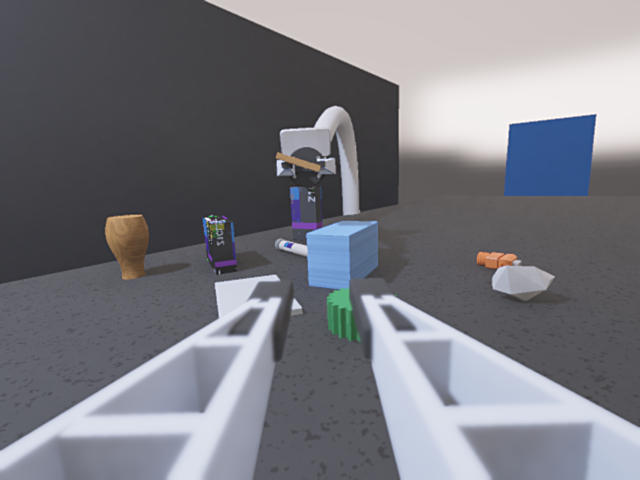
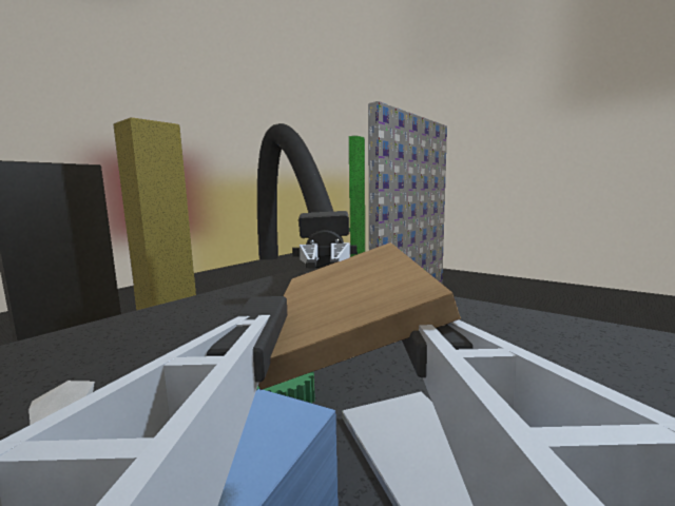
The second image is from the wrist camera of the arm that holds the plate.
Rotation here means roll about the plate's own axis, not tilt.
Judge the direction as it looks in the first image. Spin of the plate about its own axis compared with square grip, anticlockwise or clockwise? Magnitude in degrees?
19° clockwise
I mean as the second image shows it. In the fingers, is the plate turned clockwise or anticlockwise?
Anticlockwise
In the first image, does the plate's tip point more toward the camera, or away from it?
Toward
